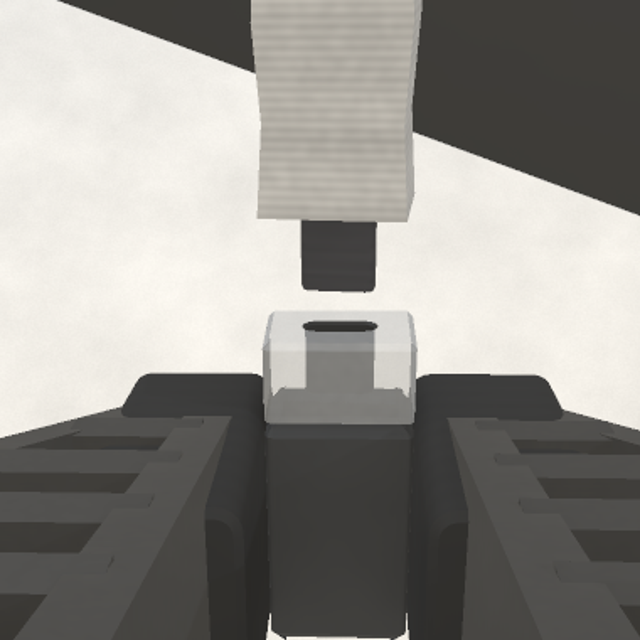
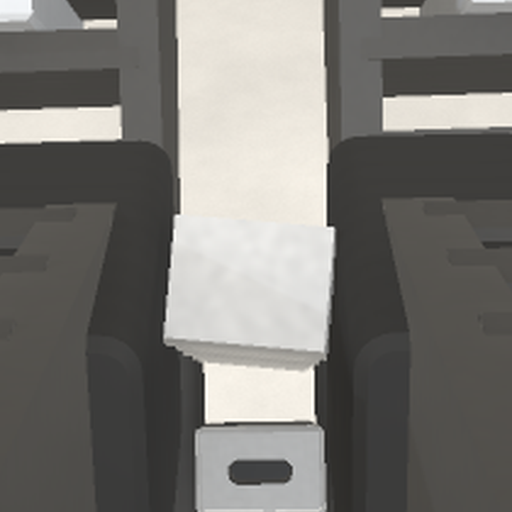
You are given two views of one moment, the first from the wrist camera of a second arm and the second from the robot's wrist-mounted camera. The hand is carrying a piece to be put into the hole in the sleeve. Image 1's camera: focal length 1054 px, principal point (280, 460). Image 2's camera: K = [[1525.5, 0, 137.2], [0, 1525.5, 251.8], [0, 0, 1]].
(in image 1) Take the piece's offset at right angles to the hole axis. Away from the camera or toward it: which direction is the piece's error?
Toward the camera.

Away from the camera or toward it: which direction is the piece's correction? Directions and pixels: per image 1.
Away from the camera.

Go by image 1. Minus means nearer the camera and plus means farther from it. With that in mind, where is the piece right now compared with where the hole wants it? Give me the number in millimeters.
-10.9 mm

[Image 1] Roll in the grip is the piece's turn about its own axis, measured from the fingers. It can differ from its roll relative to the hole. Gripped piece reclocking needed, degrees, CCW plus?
+6°

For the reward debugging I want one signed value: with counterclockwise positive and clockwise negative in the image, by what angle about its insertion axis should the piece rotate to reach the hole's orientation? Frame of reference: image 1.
6°
